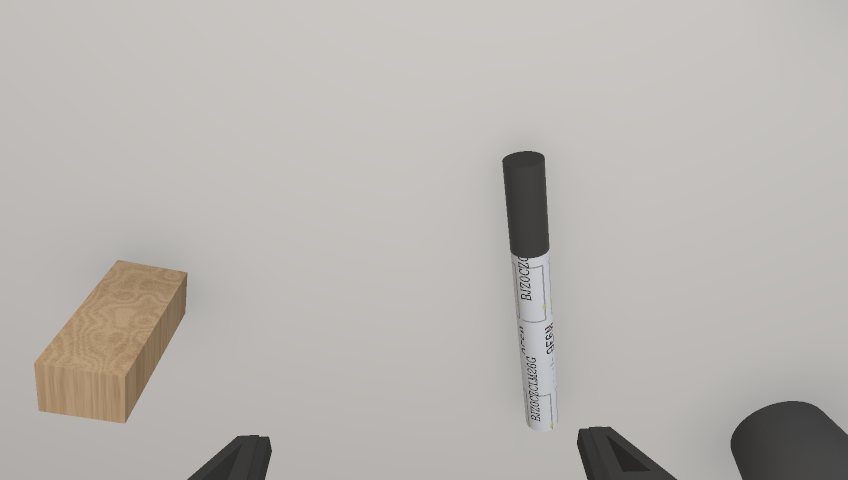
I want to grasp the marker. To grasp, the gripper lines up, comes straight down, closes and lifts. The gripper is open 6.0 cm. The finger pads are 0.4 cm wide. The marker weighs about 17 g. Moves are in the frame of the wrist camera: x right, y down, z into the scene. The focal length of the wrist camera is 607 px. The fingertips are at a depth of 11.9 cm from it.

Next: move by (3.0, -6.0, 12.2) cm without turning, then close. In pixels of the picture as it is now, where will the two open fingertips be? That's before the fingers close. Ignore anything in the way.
(423, 188) and (574, 184)

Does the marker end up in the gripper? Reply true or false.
true

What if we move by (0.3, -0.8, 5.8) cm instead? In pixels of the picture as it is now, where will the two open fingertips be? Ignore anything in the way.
(330, 347) and (536, 342)

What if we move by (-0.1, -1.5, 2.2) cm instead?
(292, 347) and (550, 341)
